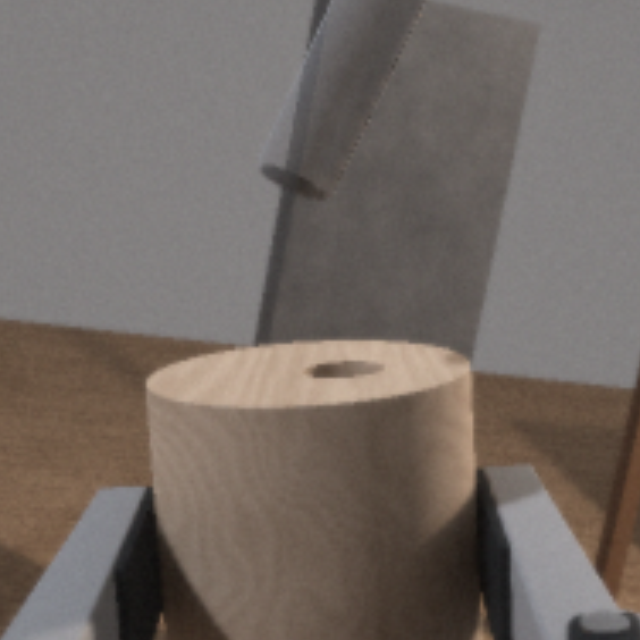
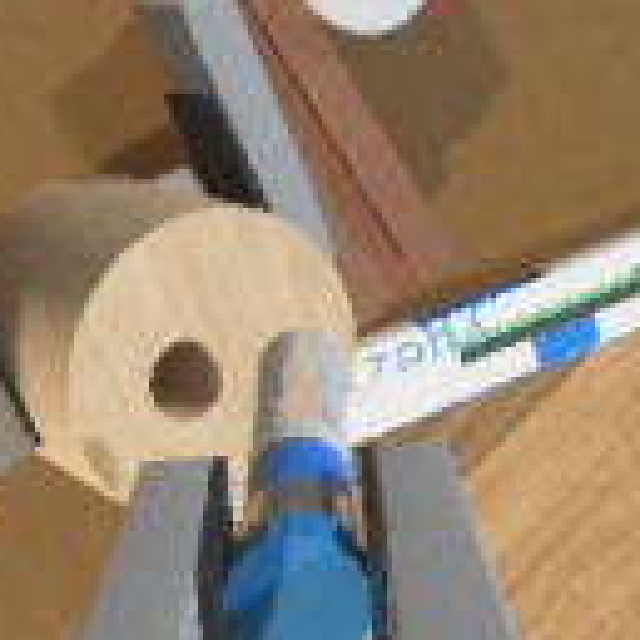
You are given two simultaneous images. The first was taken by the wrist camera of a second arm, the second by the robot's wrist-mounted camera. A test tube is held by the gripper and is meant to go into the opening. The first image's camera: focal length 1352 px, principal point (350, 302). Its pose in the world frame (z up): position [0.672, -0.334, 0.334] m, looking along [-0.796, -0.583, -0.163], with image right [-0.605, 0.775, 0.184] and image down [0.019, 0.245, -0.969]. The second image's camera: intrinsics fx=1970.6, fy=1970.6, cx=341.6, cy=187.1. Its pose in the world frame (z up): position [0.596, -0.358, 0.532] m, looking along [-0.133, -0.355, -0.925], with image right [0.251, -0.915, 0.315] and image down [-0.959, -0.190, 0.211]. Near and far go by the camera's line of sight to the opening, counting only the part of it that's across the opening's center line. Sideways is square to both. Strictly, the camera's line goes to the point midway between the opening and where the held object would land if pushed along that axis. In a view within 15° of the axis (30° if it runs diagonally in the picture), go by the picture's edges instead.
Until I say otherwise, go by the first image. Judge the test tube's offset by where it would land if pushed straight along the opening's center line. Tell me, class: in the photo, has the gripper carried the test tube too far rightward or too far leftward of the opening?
It has carried it too far leftward.
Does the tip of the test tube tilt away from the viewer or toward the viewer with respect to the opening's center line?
Away
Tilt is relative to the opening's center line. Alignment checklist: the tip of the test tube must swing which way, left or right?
right
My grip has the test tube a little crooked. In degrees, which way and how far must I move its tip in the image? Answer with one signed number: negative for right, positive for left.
-28°
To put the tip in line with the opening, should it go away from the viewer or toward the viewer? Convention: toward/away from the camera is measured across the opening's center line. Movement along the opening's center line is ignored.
Away
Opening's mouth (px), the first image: (343, 369)
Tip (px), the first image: (293, 182)
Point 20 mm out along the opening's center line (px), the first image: (334, 215)
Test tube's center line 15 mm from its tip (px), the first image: (345, 72)
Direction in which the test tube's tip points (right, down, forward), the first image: [-0.43, 0.85, 0.30]
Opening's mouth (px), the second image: (187, 380)
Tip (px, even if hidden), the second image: (300, 368)
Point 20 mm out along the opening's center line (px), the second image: (262, 413)
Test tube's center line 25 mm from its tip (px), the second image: (299, 432)
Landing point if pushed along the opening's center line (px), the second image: (204, 331)
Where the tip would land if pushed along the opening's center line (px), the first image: (304, 378)
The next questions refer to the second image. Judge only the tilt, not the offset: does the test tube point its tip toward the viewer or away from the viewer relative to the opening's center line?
Away
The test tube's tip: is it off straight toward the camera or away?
Away, by 27°.
